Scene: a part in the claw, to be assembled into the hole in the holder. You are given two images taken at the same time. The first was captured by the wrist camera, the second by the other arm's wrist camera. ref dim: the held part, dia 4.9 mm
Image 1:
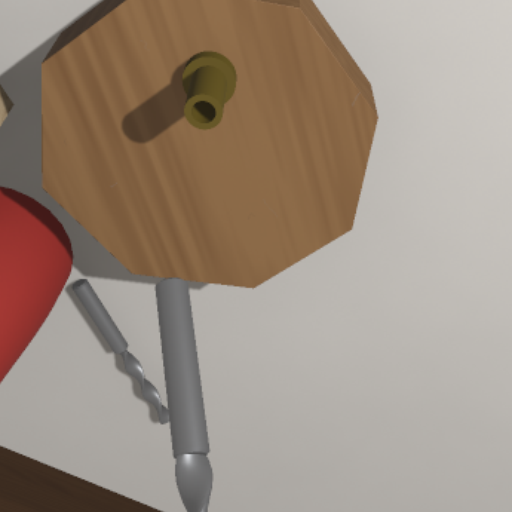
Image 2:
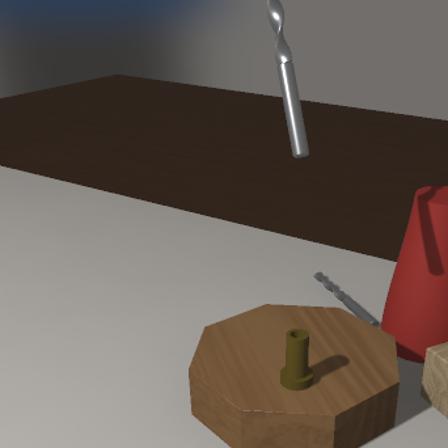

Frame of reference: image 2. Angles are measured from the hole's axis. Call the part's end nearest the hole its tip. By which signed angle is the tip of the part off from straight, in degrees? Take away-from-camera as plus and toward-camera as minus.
-24.4°

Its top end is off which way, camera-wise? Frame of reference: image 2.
Away from the camera.

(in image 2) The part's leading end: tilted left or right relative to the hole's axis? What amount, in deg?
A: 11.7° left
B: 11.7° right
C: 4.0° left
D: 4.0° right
B

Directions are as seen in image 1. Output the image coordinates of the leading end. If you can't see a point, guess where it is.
[171, 283]

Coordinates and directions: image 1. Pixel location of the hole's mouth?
[203, 112]

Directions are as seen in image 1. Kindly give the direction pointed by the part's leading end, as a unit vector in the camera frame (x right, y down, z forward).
[-0.21, -0.85, 0.48]

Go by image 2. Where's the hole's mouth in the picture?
[297, 334]

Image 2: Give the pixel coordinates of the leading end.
[301, 156]

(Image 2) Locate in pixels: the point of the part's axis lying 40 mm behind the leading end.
[276, 19]

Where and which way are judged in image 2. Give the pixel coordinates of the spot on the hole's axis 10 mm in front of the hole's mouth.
[298, 308]

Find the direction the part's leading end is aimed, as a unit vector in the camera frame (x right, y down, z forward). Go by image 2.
[0.18, 0.98, 0.12]

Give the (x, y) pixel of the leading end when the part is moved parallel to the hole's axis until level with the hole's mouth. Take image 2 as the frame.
[297, 334]

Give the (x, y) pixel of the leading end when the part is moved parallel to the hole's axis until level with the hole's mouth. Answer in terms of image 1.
[203, 112]
